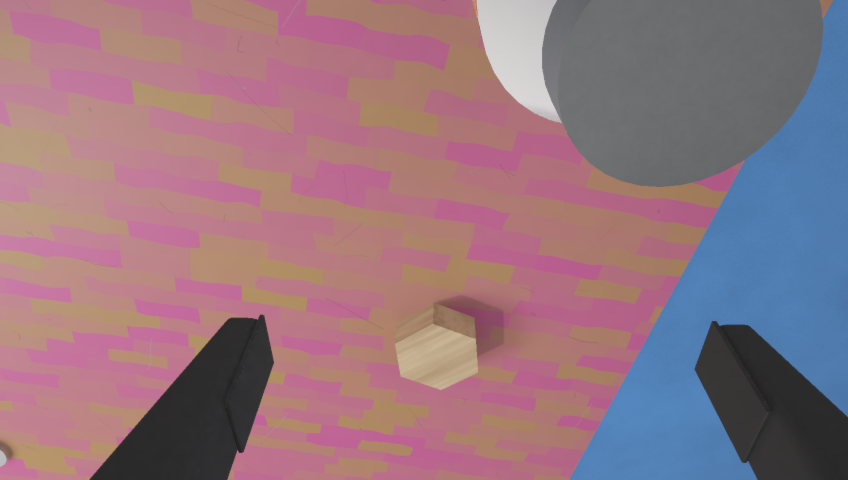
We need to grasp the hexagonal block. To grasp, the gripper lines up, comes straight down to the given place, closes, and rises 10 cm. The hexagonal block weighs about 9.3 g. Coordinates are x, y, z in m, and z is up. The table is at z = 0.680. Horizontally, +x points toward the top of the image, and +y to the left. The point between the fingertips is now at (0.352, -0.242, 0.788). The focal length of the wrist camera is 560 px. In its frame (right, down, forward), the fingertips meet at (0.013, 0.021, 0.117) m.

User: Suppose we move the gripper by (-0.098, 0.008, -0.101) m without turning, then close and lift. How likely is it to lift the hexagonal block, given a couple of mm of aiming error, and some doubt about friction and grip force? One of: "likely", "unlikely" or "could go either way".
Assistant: likely

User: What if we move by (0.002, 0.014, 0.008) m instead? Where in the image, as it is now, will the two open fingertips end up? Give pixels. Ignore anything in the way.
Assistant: (185, 358) and (645, 365)

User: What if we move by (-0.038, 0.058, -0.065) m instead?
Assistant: (168, 287) and (427, 290)

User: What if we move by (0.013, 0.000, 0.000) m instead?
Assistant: (259, 289) and (721, 295)
